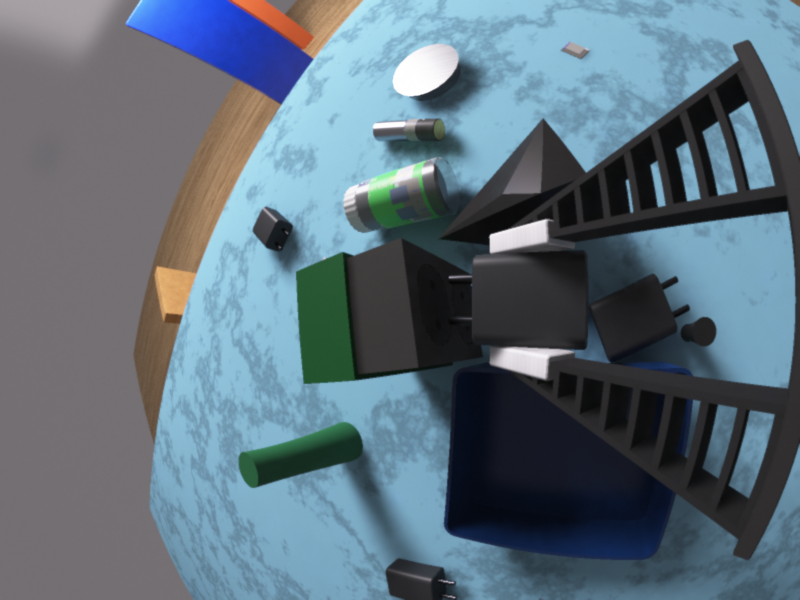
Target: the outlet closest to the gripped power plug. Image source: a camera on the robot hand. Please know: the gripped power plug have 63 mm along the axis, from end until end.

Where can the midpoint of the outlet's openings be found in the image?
(435, 304)
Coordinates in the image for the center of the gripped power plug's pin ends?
(449, 300)
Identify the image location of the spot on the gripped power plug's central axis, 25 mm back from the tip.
(501, 300)
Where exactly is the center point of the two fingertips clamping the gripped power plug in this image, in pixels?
(504, 300)
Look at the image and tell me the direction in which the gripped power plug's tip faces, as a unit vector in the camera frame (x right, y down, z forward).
[-0.83, 0.00, 0.56]
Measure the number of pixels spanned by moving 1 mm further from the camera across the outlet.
0.9
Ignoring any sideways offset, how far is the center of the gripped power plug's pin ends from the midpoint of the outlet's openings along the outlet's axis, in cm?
0.9 cm
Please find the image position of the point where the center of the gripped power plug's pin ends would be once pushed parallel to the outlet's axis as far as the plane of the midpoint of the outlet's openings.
(433, 303)
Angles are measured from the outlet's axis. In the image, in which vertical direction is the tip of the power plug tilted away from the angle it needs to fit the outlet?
Up
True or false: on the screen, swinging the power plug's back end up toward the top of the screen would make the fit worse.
False
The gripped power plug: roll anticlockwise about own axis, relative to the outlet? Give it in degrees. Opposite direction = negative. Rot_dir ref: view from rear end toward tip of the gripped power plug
6
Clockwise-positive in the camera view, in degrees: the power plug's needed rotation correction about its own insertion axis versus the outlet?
6°
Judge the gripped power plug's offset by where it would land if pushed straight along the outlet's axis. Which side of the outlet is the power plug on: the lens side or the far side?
the lens side
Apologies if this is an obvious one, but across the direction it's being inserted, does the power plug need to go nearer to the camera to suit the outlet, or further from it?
further
